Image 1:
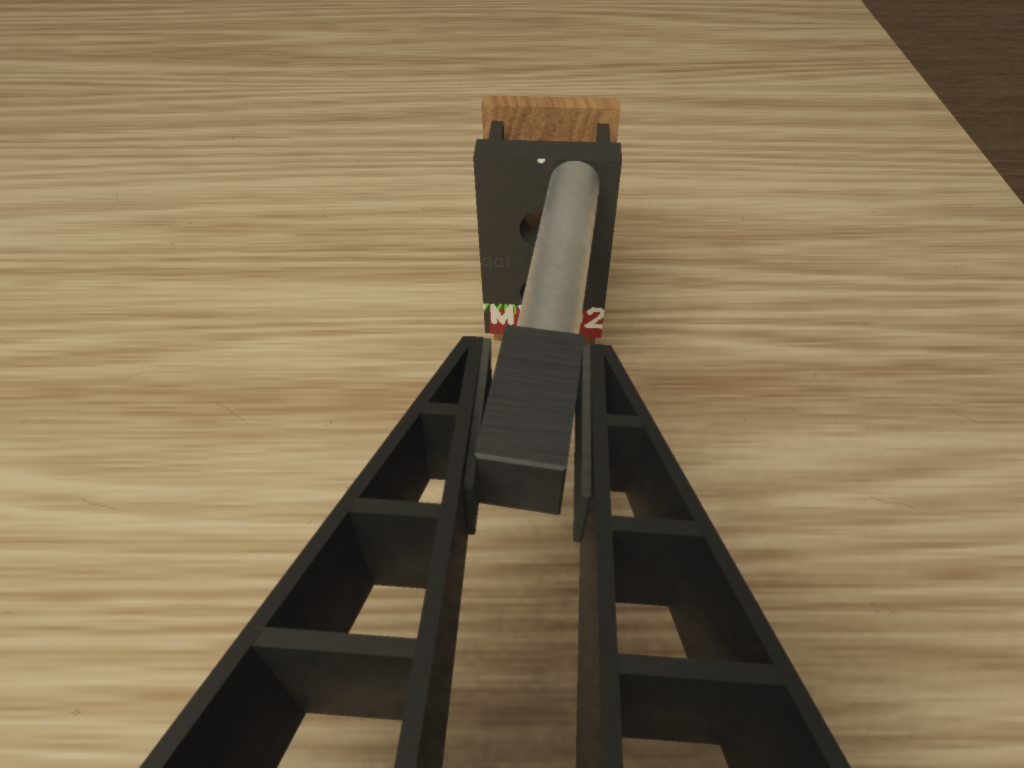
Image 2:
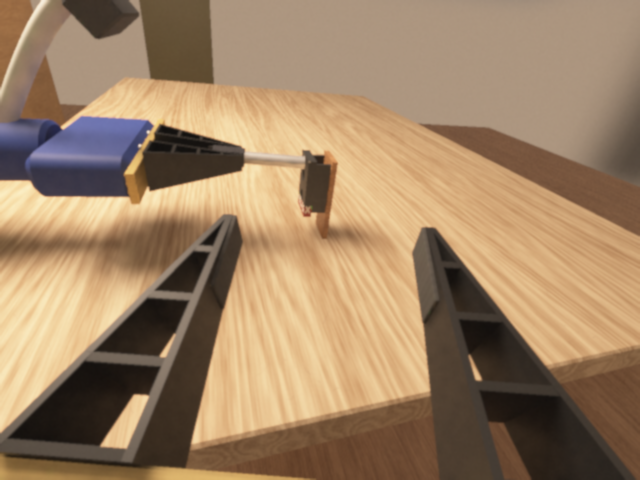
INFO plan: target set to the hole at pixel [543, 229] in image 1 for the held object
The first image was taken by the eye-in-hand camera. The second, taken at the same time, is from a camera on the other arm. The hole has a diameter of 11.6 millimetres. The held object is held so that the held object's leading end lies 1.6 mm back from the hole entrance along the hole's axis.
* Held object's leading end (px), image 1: (574, 183)
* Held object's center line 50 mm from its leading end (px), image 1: (546, 339)
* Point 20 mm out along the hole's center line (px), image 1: (539, 284)
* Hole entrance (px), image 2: (303, 174)
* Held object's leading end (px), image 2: (304, 162)
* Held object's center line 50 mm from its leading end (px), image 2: (249, 158)
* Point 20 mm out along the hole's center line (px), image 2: (282, 174)
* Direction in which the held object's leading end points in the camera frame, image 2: [0.98, 0.04, 0.18]
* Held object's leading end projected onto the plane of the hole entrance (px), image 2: (306, 162)
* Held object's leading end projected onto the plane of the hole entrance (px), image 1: (574, 179)
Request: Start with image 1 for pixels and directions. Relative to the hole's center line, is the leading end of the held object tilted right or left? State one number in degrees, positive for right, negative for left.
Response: 5
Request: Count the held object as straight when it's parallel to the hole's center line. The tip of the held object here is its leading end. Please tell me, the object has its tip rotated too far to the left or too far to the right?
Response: Too far to the right.
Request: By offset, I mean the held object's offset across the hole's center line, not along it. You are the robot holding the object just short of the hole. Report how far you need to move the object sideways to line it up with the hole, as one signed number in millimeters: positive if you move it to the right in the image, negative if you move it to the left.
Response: -6.9 mm
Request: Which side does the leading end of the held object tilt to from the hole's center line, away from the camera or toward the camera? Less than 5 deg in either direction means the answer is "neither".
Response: neither
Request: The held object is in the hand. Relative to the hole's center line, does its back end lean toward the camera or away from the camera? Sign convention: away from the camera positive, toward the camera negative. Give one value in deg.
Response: -1
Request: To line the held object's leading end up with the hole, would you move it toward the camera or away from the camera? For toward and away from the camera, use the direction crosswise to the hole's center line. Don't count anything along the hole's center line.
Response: Away
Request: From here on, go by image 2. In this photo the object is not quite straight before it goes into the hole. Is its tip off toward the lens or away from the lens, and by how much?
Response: Toward the lens, 5°
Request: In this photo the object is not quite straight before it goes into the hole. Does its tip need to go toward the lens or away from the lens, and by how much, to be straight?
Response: Away from the lens, 5°
